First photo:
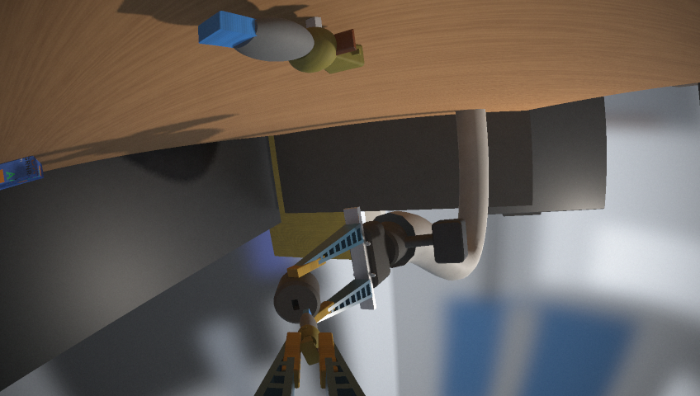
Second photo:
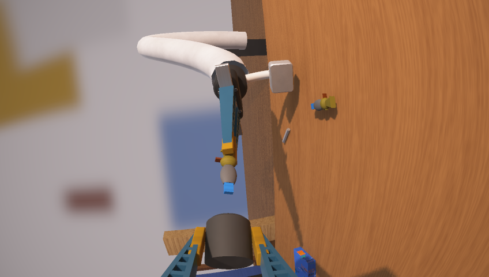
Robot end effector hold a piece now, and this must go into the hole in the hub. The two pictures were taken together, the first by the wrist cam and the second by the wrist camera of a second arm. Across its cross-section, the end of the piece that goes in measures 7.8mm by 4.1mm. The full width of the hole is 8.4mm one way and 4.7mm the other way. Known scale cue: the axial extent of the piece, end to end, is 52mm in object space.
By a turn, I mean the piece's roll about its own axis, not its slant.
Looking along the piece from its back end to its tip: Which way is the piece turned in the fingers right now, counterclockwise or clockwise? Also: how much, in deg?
counterclockwise, 22°
